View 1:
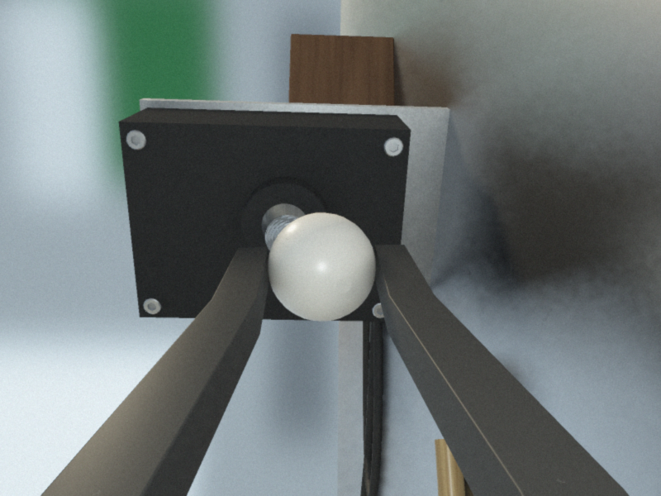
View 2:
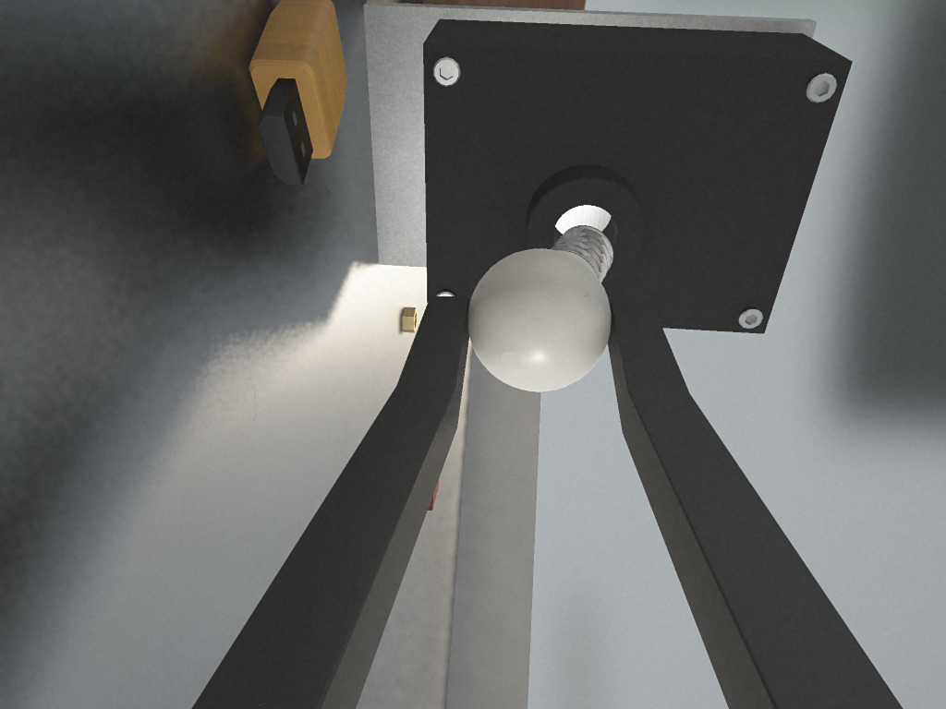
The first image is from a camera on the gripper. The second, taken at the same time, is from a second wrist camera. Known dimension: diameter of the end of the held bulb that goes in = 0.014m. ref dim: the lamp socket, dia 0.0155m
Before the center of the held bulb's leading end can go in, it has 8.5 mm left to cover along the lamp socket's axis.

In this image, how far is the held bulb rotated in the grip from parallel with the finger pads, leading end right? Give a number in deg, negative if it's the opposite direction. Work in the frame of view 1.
-21
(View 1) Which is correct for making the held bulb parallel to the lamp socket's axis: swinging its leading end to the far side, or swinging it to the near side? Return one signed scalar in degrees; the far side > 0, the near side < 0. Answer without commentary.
-7
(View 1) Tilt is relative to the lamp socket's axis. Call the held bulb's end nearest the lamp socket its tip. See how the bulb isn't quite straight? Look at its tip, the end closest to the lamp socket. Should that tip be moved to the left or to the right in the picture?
Right
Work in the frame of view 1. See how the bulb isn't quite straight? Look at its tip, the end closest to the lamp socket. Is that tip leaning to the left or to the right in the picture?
Left
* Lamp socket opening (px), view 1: [285, 226]
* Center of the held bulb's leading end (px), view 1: [284, 235]
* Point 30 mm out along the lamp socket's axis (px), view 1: [279, 261]
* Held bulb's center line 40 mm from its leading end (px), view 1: [334, 278]
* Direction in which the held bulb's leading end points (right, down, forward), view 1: [-0.38, -0.30, 0.88]
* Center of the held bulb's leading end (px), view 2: [586, 250]
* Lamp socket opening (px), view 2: [585, 235]
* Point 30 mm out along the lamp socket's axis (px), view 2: [594, 296]
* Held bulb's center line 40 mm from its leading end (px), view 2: [522, 344]
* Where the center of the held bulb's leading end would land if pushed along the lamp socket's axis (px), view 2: [583, 235]
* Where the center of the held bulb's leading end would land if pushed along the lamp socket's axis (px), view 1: [286, 226]
